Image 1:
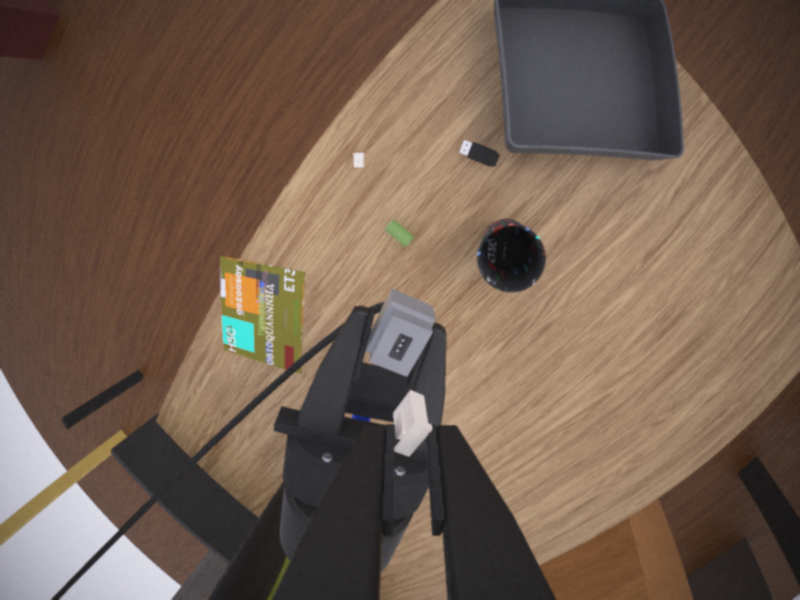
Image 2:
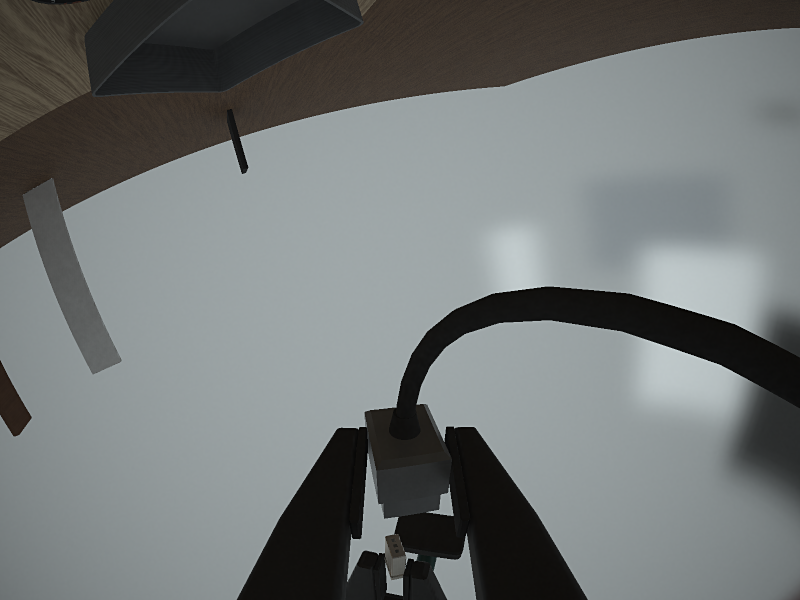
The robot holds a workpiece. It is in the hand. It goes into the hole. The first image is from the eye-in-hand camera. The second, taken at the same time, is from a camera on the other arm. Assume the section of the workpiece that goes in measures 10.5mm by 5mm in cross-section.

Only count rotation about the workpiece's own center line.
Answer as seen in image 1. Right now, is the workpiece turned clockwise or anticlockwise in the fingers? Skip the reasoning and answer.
clockwise
